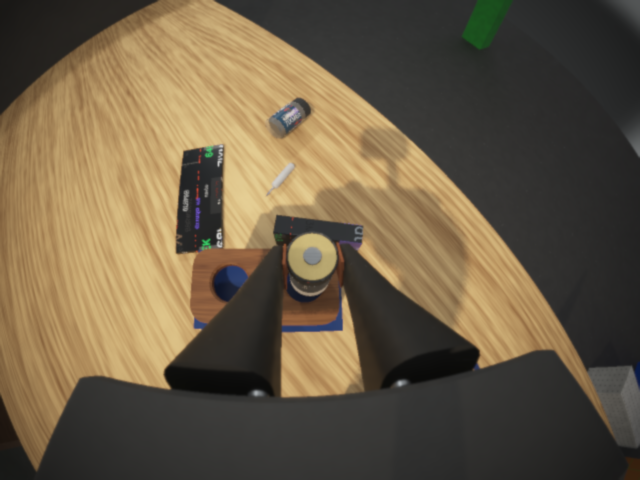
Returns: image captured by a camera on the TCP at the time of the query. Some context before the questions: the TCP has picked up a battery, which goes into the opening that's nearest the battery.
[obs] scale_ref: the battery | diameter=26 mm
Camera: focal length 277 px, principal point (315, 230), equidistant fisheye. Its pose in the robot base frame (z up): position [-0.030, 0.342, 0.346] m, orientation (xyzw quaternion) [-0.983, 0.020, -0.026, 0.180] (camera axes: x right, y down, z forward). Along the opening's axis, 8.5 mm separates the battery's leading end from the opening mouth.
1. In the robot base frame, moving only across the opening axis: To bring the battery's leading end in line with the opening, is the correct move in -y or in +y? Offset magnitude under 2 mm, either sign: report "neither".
-y
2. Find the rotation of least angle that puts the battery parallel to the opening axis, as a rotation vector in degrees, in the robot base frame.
[0, 0, 0]
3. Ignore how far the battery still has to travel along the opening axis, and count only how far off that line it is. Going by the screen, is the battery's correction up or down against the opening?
The correction is down on the screen.
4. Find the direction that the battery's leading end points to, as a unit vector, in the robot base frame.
[0.00, 0.00, -1.00]
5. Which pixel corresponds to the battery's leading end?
(309, 276)
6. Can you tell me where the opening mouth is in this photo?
(304, 282)
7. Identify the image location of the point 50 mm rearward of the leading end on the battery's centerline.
(312, 256)
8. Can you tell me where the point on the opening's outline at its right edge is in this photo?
(324, 282)
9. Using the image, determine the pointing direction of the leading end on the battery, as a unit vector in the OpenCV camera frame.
[-0.04, 0.35, 0.93]
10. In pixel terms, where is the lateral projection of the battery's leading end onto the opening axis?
(304, 280)
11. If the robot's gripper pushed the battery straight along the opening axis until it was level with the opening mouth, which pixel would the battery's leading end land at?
(309, 278)
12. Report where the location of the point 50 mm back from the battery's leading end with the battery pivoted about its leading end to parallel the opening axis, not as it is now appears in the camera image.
(312, 256)
